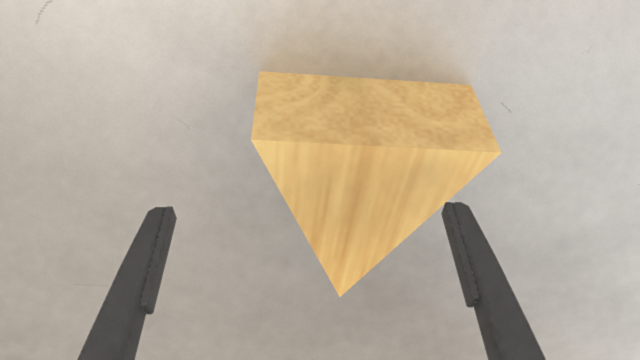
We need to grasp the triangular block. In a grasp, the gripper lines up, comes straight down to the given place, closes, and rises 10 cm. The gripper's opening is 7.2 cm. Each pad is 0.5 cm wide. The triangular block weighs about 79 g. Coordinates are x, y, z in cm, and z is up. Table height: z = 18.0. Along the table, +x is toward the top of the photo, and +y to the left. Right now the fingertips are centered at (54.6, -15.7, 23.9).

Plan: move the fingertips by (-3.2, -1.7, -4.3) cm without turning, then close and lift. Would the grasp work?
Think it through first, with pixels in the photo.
Open fingertips: (260, 176) and (444, 173)
Their height above the table: 1.6 cm
Way in: clear.
The fingers overlap it by 2.0 cm from their tips.
Width at the pads: 5.1 cm
Once gripped, the pads press on it about 20° from head-on.
Weight: about 79 g
Center of mass: (358, 175), 0.2 cm horizontally from the middle of where it's gripped
The pads can hold that.
Answer: Yes.

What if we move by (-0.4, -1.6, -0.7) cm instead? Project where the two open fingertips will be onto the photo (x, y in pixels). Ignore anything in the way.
(239, 200) and (488, 197)

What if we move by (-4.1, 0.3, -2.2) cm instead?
(206, 235) and (399, 232)
